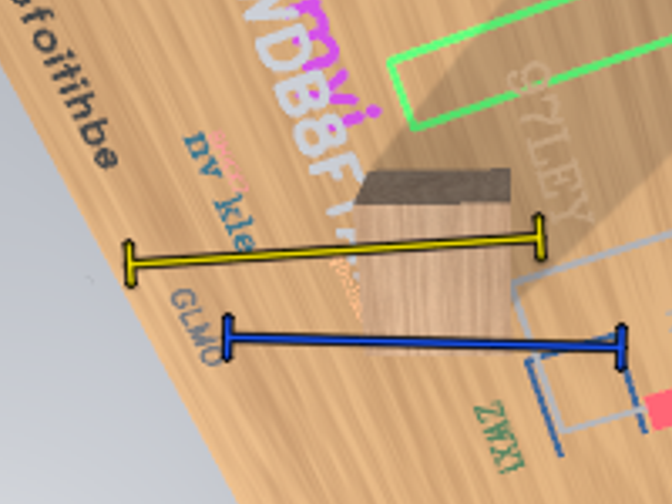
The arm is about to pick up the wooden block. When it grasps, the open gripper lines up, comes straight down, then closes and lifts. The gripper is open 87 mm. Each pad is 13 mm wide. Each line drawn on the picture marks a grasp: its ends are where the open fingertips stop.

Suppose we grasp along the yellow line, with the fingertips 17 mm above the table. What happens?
It's held firmly, and lifts cleanly.
